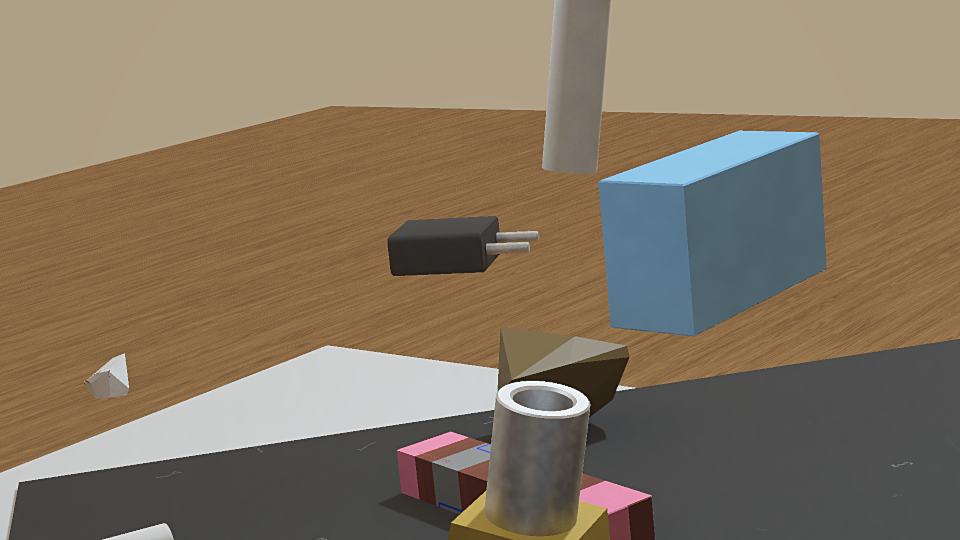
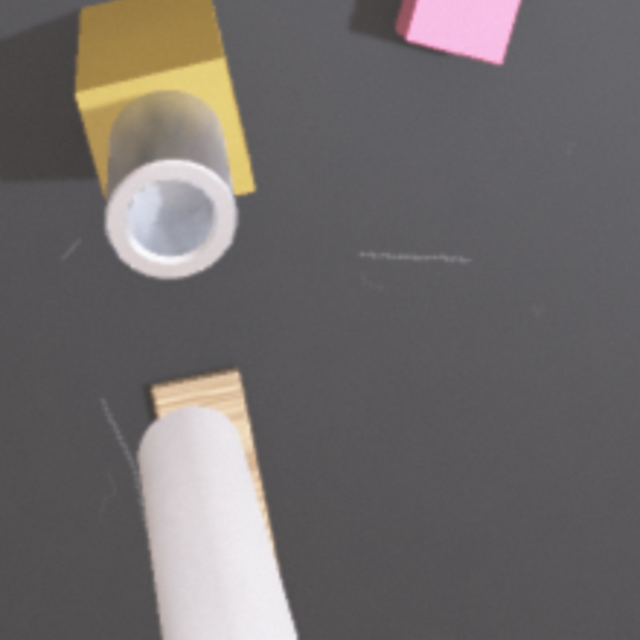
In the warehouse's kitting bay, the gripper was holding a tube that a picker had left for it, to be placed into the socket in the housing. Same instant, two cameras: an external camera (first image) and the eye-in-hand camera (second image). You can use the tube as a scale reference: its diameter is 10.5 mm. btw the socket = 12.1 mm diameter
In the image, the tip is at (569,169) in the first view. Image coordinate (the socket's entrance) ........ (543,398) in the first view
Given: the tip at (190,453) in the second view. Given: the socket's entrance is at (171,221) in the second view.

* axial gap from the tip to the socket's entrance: 47 mm
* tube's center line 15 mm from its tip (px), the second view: (211,557)

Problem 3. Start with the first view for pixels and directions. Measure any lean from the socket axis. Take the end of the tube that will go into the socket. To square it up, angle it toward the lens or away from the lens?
Away from the lens
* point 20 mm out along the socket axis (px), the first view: (553,303)
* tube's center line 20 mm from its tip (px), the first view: (577,64)

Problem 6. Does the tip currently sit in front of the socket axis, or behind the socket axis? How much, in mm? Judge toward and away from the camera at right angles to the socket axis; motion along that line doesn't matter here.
0 mm

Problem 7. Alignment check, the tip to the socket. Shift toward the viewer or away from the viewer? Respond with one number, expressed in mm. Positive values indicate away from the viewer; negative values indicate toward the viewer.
0
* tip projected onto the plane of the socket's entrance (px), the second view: (175,221)

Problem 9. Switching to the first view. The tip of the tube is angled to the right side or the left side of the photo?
It is angled to the right side.

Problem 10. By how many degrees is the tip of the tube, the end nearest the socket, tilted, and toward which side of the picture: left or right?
2° to the right
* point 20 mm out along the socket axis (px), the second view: (176,302)
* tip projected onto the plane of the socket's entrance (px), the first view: (544,397)

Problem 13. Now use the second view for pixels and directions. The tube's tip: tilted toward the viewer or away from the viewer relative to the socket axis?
away

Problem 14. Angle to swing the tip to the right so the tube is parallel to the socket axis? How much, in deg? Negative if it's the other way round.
+5

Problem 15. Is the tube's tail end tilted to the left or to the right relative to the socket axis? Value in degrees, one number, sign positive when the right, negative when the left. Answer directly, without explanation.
+5
